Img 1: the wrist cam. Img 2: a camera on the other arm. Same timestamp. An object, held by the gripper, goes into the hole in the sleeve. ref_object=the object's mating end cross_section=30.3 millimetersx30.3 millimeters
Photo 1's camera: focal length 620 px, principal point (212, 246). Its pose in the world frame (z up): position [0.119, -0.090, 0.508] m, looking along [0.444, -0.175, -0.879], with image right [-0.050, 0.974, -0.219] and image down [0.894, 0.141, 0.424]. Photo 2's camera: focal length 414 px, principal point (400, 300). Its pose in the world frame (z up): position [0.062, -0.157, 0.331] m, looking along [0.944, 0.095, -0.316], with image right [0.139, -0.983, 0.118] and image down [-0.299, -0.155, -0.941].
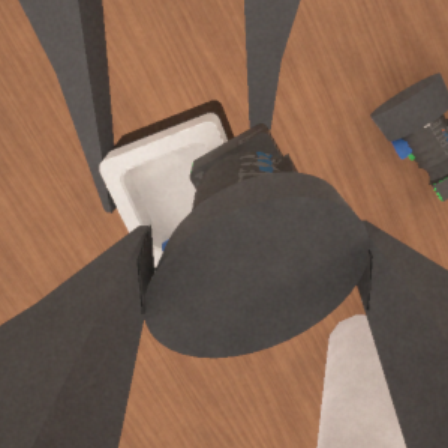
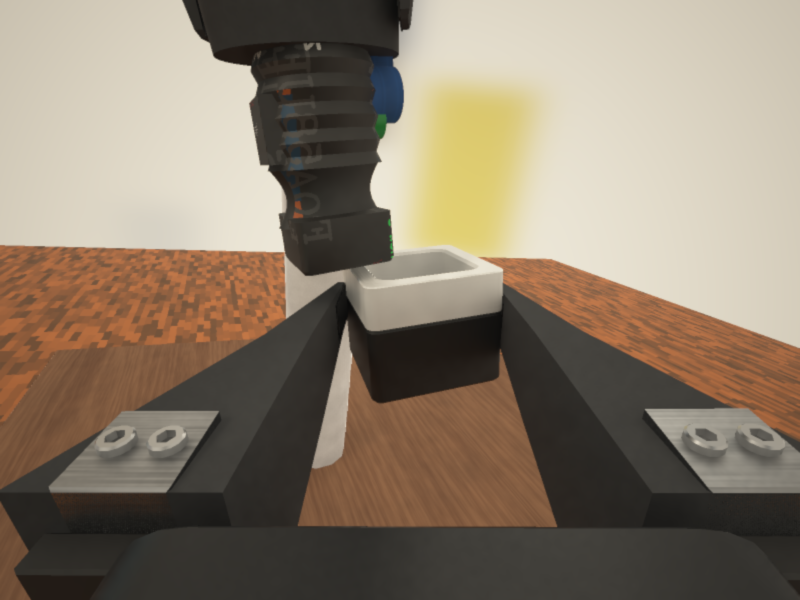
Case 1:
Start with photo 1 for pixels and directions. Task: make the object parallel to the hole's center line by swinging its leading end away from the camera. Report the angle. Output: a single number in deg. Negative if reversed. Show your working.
If it were straight, the object would be seen about 18° from end-on
It's seen about 17° from end-on
Its tail end leans 18 - 17 = 1° nearer to the camera, so its leading end points further from the camera
=> -1
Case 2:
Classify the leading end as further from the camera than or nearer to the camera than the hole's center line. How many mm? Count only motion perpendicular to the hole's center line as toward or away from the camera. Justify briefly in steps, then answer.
Photo 1: leading end at (246, 176), hole at (178, 199)
Photo 2: leading end at (338, 259), hole at (415, 262)
Let g be the gap along the axis, d the offset away from photo 1's camera, and s the offset to the right in photo 1
s ≈ 23.4 mm
In photo 1 it looks -15.5 mm out along the axis: 0.36 g + 0.92 d - 0.13 s = -15.5
In photo 2 it looks 2.0 mm out along the axis: 0.97 g + 0.24 d + 0.06 s = 2.0
Solving: g = 4.4 mm, d = -15.3 mm
=> 15.3 mm nearer
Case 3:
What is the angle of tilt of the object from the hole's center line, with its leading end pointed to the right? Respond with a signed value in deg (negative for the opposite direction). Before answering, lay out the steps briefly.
Leading end at (246, 176)
50 mm back along its center line: (250, 227)
If it were straight, that would be at (245, 230)
The difference has a component of 4.0 px to the right
At about 3.45 px/mm, that's 4.0 / 3.45 = 1.2 mm
Its tail end leans asin(1.2 / 50) = 1° that way, so its leading end points to the left
=> -1
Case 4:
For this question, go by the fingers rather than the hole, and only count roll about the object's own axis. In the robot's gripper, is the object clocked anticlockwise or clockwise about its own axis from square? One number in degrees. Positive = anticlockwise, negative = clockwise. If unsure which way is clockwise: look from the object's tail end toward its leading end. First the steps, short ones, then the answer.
Across its leading end, its midline runs from (212, 195) to (282, 157)
Square in the fingers, that would run from (207, 177) to (286, 175)
So it's rolled about 28° anticlockwise
=> 28
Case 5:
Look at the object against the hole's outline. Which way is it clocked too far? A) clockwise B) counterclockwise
B
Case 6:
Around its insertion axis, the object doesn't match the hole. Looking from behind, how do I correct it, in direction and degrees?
Clockwise by 9°
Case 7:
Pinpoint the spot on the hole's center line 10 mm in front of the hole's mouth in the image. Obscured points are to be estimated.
(175, 208)
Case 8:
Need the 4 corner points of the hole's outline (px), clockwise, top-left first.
(118, 173), (203, 141), (237, 224), (155, 252)
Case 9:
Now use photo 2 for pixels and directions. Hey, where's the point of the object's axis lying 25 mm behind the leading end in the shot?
(328, 183)
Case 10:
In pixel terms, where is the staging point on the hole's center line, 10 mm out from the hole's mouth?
(414, 235)
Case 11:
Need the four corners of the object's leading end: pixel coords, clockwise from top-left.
(287, 258), (362, 245), (393, 260), (306, 277)
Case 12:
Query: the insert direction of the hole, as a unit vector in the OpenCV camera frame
[0.05, 0.94, 0.33]
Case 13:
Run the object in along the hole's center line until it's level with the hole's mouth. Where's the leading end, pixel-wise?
(339, 271)
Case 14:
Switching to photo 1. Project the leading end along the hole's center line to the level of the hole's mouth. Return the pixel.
(247, 172)
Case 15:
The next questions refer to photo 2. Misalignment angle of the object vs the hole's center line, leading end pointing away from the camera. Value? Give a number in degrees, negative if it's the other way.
1
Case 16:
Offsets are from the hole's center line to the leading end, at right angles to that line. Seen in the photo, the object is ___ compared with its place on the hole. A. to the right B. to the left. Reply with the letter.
B
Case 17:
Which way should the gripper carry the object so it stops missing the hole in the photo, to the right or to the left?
It should carry it to the right.
